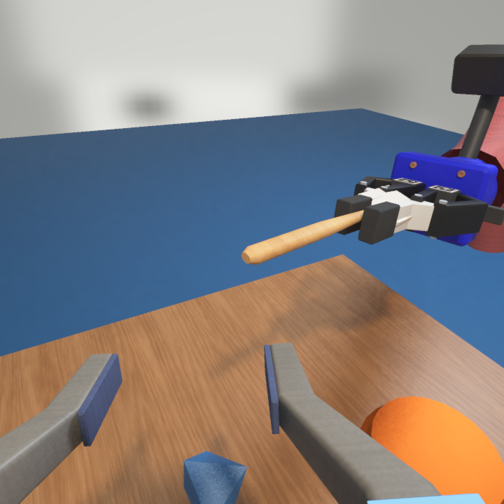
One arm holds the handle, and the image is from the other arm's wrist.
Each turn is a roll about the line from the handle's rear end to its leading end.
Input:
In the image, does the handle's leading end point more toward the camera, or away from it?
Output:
toward
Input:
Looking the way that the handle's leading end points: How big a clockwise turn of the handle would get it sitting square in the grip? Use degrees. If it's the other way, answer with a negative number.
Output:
19.4
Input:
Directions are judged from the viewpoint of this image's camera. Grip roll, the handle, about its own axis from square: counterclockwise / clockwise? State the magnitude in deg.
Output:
clockwise, 19.4°
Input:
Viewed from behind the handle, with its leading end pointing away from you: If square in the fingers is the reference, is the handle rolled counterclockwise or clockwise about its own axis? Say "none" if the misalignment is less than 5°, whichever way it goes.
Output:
counterclockwise
